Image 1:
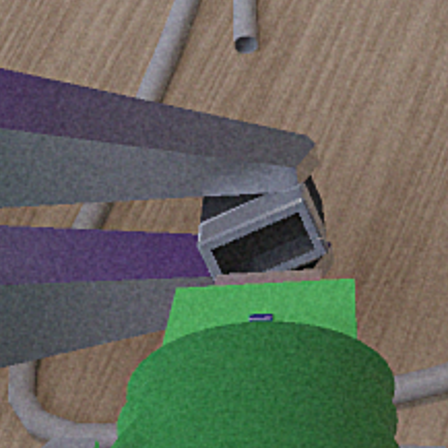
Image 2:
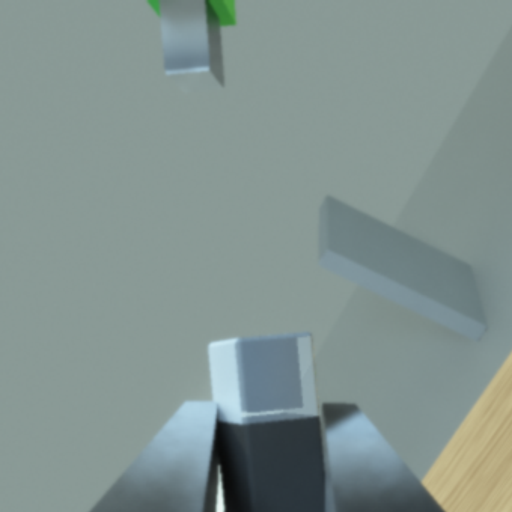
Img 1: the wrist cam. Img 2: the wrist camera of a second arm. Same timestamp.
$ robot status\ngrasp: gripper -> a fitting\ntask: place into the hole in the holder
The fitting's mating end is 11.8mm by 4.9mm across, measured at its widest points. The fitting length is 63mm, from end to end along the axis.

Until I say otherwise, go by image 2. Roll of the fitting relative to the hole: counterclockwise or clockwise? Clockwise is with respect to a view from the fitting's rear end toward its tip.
Clockwise
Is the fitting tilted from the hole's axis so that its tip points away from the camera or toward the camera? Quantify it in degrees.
3 degrees away
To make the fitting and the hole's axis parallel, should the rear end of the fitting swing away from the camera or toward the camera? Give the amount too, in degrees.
3 degrees away
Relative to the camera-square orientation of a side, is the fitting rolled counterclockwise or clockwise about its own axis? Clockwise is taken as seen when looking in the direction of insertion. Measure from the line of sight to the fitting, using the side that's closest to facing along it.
Clockwise
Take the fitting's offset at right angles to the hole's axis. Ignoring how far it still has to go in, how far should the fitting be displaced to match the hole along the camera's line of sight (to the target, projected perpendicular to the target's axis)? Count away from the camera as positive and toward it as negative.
-2 mm
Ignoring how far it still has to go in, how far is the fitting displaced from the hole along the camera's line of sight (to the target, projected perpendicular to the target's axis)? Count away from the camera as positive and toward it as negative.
+2 mm
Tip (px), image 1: [270, 291]
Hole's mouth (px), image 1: [262, 249]
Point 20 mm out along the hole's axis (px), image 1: [263, 301]
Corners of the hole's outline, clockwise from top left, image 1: [210, 249], [298, 211], [315, 249], [228, 286]
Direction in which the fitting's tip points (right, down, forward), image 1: [0.04, -0.45, 0.89]
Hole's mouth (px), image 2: [257, 337]
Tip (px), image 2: [196, 81]
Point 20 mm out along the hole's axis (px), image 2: [240, 157]
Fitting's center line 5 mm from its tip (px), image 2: [192, 36]
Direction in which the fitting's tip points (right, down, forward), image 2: [0.07, 0.99, 0.09]
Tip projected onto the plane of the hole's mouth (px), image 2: [220, 341]
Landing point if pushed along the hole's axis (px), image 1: [269, 217]
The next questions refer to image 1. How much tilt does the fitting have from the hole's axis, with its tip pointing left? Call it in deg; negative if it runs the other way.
-2
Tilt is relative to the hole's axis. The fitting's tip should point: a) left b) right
a
